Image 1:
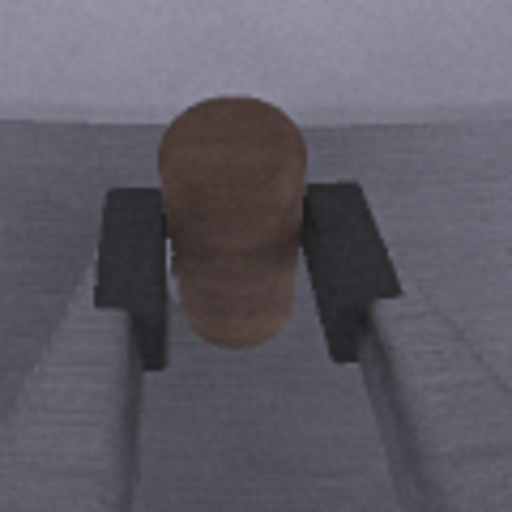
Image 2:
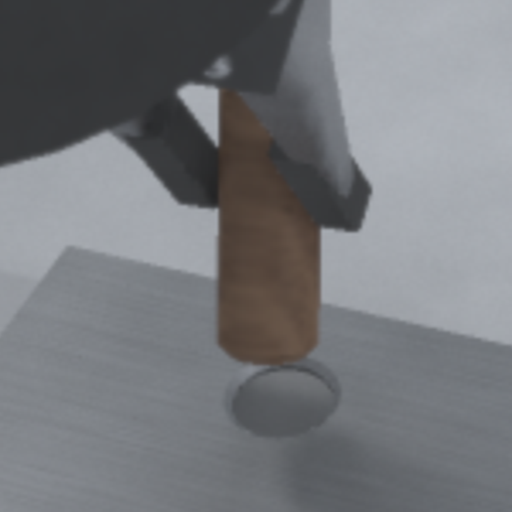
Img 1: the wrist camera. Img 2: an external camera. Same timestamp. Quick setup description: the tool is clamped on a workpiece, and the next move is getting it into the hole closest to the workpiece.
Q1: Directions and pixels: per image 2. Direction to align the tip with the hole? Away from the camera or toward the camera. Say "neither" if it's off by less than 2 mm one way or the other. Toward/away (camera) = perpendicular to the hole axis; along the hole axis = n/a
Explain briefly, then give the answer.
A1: Tip at [267, 354], hole at [282, 396]
Gap along the axis ≈ 12.4 mm
Pushed straight in, it lands at [275, 416]
Its miss has a component of 19.4 px toward the camera
Scale that way ≈ 4.83 px/mm
Offset = 19.4 / 4.83 = 4.0 mm
Final answer: away

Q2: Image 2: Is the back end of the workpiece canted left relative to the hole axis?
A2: no

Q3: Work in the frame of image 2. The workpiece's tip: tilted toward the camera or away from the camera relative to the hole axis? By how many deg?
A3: toward, 27°
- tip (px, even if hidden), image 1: [237, 302]
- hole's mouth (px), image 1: [223, 265]
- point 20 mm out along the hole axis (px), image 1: [238, 275]
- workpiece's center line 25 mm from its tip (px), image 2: [270, 182]
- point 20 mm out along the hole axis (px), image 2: [270, 295]
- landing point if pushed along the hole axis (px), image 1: [228, 294]
